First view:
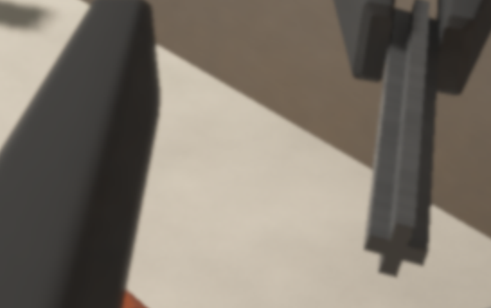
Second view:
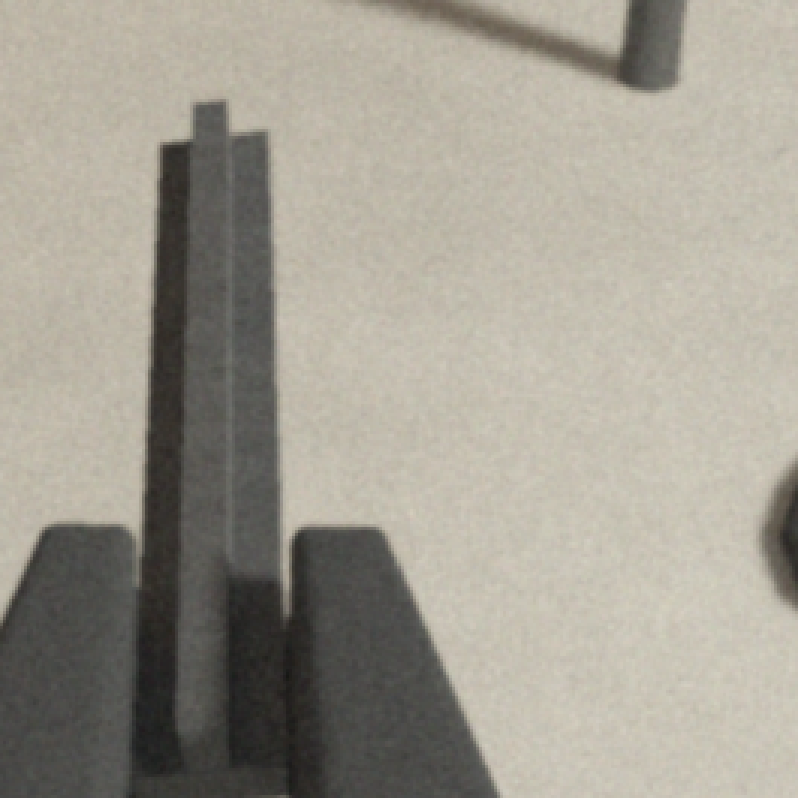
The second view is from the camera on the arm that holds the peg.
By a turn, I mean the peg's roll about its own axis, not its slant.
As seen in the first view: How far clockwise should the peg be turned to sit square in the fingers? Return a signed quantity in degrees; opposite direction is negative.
-7
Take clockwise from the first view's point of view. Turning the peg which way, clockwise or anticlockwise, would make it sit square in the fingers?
anticlockwise
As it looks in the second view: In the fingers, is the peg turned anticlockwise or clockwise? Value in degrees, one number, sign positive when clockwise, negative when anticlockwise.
-7
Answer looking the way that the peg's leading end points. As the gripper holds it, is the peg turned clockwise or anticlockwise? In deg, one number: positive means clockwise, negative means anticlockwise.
-7
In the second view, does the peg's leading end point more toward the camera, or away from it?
away
